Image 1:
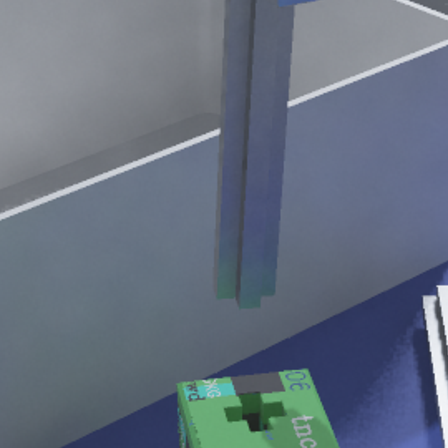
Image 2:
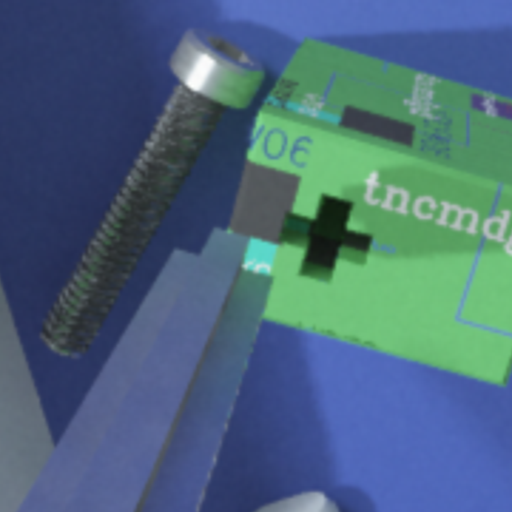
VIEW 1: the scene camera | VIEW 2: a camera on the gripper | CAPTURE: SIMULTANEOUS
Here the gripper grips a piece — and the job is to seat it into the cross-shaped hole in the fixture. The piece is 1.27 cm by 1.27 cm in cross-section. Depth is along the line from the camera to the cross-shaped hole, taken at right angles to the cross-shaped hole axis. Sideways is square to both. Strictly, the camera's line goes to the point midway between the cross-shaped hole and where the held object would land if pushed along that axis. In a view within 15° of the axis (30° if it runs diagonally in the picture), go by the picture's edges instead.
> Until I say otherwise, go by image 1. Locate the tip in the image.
x=243, y=291
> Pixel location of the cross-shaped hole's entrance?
x=255, y=411
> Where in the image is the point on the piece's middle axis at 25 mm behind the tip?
x=249, y=193
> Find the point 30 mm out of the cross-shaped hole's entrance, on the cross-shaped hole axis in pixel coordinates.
x=254, y=298
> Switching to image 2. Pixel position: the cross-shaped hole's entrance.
x=326, y=239
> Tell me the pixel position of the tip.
x=220, y=279
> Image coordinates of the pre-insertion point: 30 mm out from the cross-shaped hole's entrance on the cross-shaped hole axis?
x=301, y=322
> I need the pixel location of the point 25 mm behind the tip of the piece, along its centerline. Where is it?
x=186, y=355
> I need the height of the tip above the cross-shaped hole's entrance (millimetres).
24 mm
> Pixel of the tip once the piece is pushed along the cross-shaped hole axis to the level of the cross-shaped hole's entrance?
x=250, y=217
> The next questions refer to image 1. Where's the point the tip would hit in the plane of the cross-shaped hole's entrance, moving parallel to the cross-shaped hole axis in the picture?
x=244, y=380
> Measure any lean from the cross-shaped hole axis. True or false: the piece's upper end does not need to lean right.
true
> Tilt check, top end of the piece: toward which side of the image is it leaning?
Right
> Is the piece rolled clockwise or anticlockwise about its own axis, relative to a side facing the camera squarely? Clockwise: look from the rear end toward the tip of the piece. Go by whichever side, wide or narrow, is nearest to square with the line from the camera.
anticlockwise
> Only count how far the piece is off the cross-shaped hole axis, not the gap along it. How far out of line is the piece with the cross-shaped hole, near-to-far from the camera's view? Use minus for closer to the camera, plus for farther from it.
+11 mm
